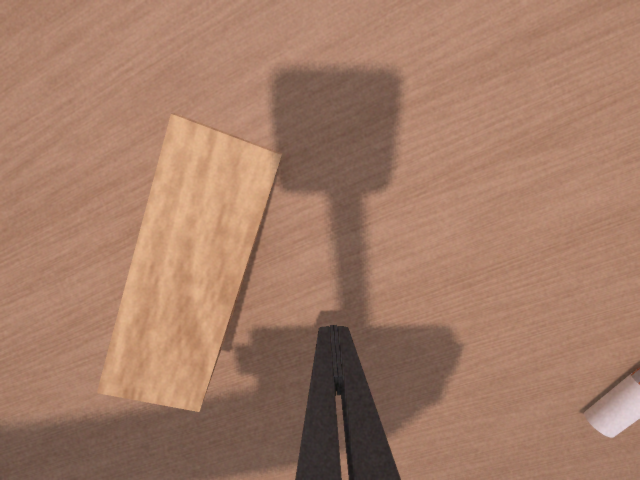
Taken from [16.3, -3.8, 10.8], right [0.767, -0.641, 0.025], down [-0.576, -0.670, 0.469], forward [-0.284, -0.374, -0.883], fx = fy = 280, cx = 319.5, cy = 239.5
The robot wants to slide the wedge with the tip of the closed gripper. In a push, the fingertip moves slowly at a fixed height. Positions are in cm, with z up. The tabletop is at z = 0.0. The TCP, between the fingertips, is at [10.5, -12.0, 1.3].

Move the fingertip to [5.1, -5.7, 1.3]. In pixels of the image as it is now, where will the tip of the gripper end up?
[147, 314]

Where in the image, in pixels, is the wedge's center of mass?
[188, 294]

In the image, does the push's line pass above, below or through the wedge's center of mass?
Below it

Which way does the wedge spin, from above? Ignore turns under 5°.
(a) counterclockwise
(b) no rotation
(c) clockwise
c
